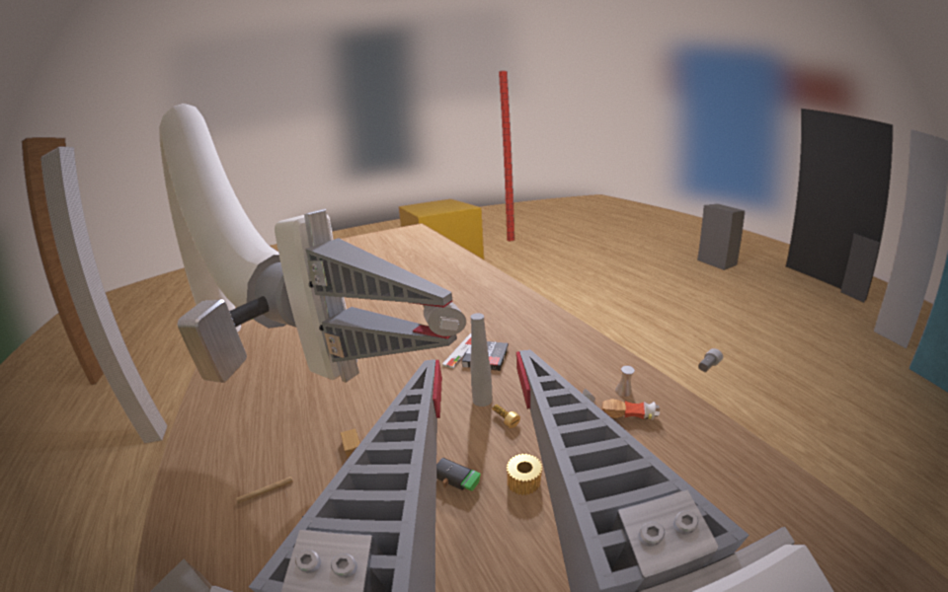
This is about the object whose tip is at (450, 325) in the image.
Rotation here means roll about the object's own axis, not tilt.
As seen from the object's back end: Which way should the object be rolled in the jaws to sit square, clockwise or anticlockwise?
Clockwise

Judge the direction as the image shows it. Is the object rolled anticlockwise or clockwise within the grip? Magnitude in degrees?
Clockwise, 18.9 deg

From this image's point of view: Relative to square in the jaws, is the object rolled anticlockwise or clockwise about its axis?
Clockwise

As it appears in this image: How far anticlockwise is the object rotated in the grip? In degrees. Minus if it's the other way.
-18.9

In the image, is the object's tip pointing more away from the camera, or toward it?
Toward
